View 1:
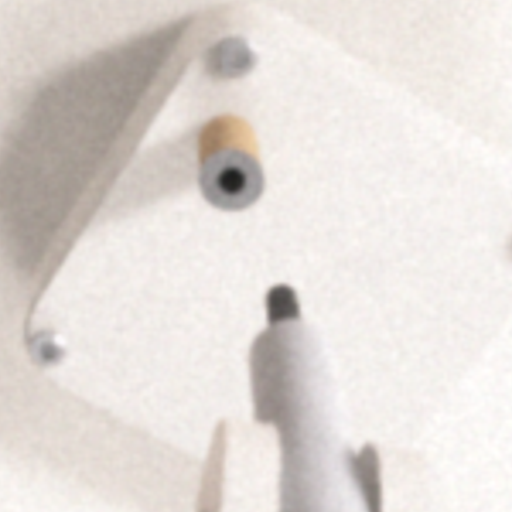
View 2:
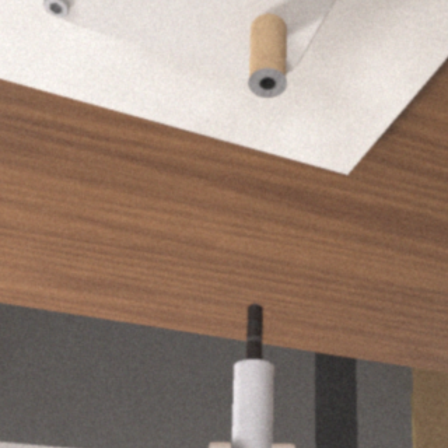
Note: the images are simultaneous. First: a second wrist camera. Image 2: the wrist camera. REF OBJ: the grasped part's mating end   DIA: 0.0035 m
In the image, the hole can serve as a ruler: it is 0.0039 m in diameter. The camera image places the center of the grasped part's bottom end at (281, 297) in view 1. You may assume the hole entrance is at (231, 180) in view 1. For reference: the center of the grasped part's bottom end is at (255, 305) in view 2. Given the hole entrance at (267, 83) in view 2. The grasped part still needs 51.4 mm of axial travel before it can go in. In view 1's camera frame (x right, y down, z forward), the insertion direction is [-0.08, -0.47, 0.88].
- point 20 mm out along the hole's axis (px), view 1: (238, 238)
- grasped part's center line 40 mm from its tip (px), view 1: (313, 504)
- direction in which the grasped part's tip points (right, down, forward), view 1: [-0.08, -0.47, 0.88]
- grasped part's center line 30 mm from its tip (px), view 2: (252, 439)
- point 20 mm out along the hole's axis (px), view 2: (266, 160)
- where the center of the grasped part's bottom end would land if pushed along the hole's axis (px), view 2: (259, 105)
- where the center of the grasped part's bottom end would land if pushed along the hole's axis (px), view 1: (255, 133)

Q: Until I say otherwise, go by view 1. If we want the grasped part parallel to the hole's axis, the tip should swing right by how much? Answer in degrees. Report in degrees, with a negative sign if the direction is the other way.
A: 0

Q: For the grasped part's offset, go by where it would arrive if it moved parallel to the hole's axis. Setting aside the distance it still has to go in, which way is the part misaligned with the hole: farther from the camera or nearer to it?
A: Nearer

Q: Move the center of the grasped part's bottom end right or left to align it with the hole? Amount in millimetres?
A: left, 4 mm
